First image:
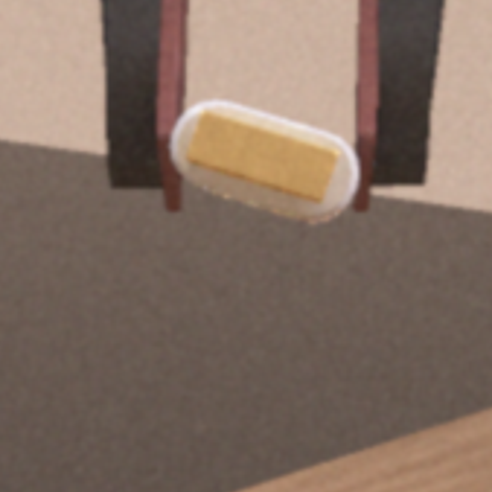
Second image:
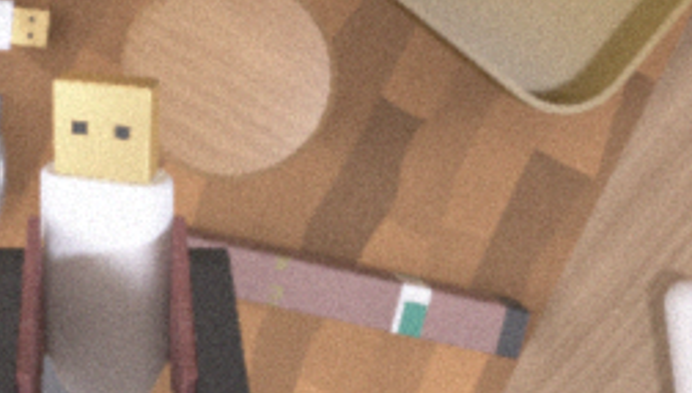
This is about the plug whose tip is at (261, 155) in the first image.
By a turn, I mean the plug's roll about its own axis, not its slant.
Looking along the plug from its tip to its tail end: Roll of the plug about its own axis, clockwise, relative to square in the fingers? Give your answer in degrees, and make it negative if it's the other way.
18

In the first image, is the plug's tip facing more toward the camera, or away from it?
toward

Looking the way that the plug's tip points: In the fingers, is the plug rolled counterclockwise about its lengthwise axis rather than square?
yes

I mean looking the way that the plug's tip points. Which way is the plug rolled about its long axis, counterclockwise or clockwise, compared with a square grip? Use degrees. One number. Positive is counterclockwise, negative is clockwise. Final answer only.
18

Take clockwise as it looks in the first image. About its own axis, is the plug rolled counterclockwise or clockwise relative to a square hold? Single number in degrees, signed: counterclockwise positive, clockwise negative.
-18
